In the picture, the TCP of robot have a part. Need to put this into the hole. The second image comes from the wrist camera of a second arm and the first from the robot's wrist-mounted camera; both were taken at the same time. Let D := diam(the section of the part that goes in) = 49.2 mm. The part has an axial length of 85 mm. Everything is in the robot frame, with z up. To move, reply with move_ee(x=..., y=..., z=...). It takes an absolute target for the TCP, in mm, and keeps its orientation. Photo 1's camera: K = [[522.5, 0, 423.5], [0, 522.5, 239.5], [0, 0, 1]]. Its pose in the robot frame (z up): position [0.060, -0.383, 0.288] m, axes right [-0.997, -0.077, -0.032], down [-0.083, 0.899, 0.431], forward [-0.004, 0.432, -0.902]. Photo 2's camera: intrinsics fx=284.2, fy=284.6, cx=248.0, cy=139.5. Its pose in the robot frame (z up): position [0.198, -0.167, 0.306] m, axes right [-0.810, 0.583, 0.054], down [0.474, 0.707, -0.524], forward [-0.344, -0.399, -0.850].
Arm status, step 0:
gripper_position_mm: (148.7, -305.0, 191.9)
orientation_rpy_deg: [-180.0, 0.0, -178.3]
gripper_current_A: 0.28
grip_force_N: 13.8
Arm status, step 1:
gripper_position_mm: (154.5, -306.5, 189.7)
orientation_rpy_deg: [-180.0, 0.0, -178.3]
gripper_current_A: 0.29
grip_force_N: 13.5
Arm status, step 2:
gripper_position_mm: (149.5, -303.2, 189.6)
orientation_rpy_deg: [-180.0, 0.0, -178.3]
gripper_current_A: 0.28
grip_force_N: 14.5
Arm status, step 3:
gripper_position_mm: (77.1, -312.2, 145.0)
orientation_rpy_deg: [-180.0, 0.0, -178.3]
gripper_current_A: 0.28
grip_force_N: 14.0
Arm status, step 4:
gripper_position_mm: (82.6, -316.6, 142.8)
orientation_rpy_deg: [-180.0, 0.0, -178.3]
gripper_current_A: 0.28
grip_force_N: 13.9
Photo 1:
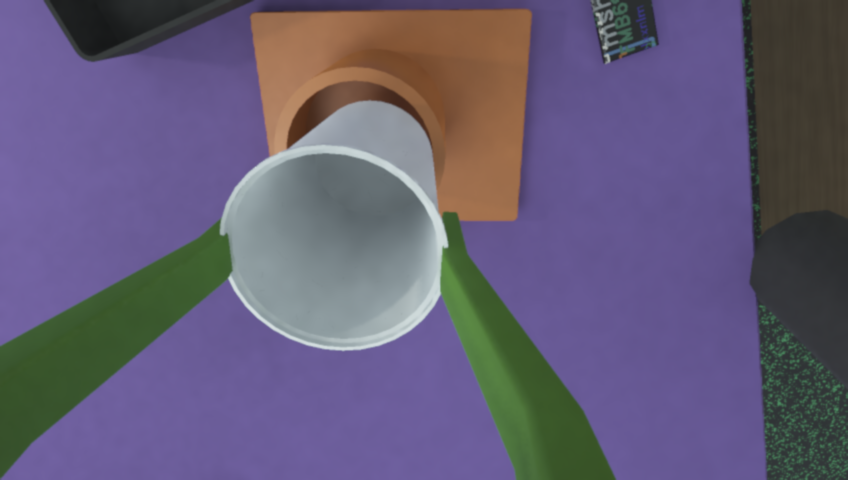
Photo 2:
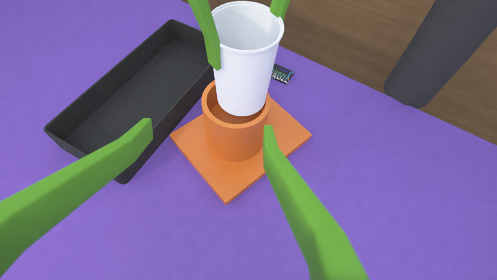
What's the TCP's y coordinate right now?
-316.6
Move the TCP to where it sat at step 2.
move_ee(x=149.5, y=-303.2, z=189.6)
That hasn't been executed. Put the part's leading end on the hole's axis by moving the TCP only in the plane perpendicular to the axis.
move_ee(x=88.4, y=-317.6, z=142.8)
